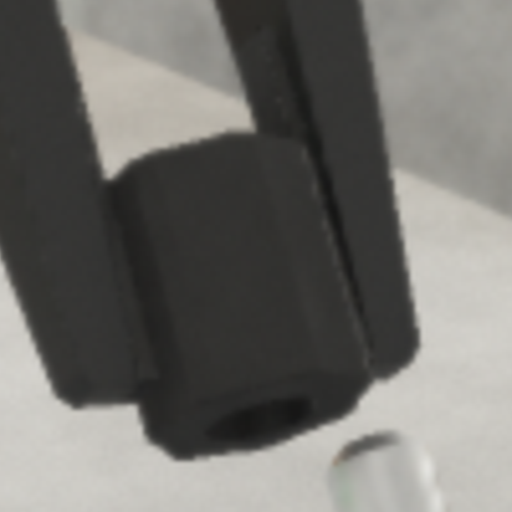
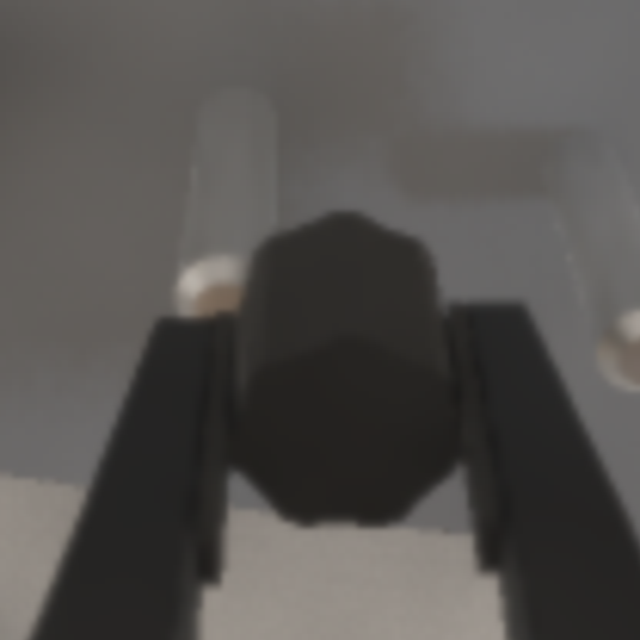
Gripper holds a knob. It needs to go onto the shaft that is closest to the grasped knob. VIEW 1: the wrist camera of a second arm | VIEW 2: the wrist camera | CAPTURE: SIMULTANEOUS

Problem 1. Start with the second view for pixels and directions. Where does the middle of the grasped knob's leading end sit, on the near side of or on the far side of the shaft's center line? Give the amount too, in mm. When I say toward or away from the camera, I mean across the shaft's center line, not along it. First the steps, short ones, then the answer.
The second view: leading end at (340, 302), shaft at (223, 308)
The first view: leading end at (262, 419), shaft at (371, 443)
Let g be the gap along the axis, d the offset away from the second view's camera, and s the offset to the right in the second view
s ≈ 9.2 mm
In the second view it looks -1.2 mm out along the axis: 0.51 g + 0.86 d - 0.06 s = -1.2
In the first view it looks 3.7 mm out along the axis: 0.97 g - 0.21 d + 0.13 s = 3.7
Solving: g = 2.1 mm, d = -2.0 mm
Answer: Near side, 2.0 mm
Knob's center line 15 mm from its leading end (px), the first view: (207, 223)
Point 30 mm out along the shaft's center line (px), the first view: (262, 72)
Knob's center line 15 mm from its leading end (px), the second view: (345, 411)
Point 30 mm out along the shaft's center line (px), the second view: (204, 546)
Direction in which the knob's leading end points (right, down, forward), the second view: [0.07, -0.36, 0.93]
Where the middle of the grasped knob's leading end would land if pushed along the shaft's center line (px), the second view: (340, 288)
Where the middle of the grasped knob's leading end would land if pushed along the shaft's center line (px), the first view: (270, 448)
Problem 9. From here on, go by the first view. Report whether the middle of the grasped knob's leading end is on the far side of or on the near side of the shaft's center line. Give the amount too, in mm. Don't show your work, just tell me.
Near side, 6.4 mm
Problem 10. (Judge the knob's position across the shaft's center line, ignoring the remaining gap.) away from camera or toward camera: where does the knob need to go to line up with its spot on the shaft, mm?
away from camera, 6.4 mm
